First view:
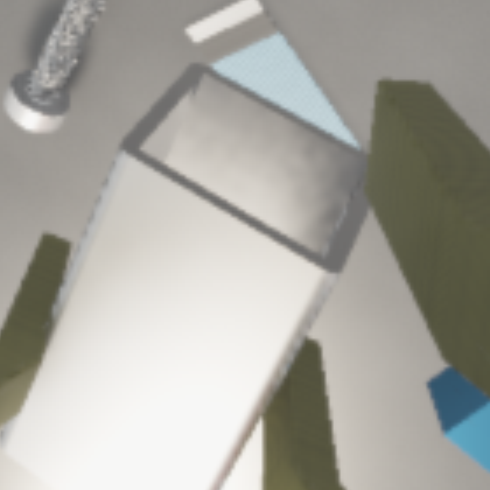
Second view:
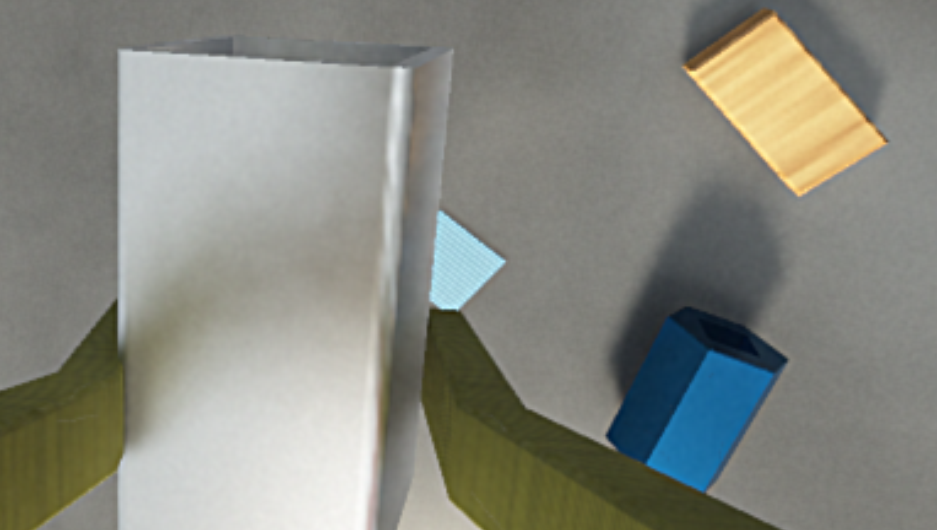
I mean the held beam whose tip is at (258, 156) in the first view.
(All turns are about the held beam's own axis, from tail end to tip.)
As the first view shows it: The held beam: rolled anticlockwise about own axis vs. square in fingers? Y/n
No
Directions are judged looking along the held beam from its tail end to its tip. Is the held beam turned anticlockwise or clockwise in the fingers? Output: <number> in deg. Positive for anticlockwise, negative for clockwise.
16.6
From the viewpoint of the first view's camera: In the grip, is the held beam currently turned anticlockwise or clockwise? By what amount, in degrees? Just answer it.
16.6° clockwise
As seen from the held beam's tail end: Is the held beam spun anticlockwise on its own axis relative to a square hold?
Yes
